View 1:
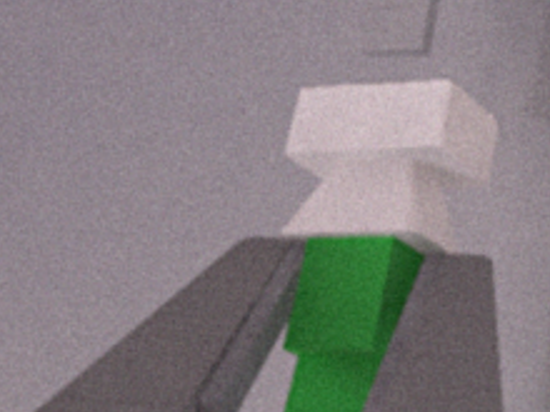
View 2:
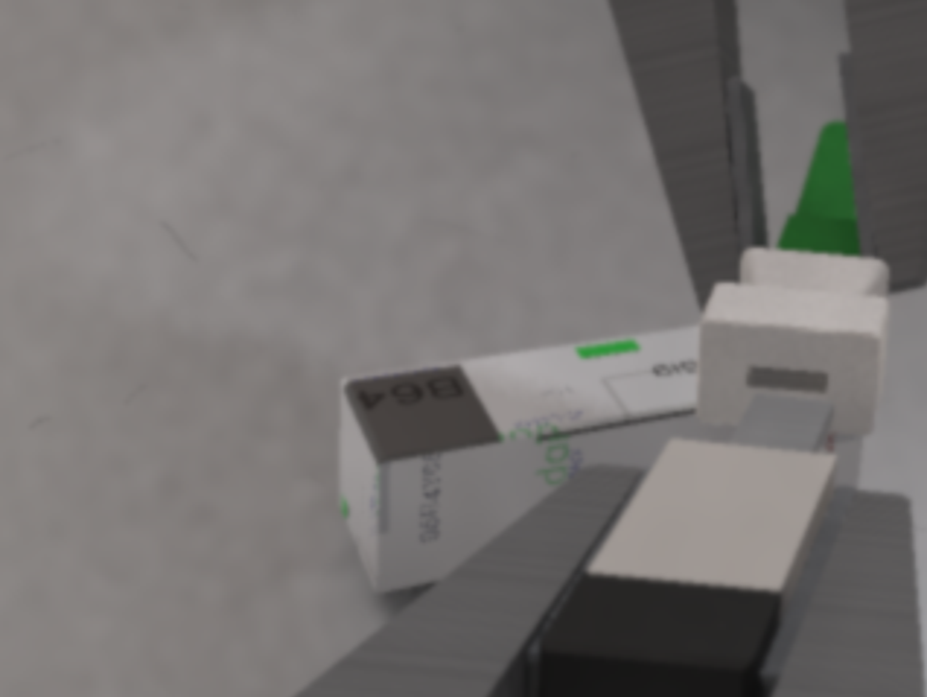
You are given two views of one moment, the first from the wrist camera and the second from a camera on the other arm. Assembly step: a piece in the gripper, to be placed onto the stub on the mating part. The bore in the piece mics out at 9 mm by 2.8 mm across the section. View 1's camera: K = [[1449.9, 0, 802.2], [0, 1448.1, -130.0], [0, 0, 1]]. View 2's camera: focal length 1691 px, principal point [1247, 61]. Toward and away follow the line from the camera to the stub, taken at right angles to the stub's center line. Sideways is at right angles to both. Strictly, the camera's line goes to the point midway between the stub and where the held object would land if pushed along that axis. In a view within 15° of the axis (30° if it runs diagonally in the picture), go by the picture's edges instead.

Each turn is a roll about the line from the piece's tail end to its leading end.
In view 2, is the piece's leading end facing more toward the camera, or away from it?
toward
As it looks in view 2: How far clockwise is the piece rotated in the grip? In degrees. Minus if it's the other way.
20.6
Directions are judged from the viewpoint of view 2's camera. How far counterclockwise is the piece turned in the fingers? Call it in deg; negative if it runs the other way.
-20.6
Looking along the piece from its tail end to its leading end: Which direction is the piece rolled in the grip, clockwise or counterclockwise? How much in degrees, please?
counterclockwise, 20.6°
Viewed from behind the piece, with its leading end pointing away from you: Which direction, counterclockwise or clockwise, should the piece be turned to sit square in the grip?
clockwise
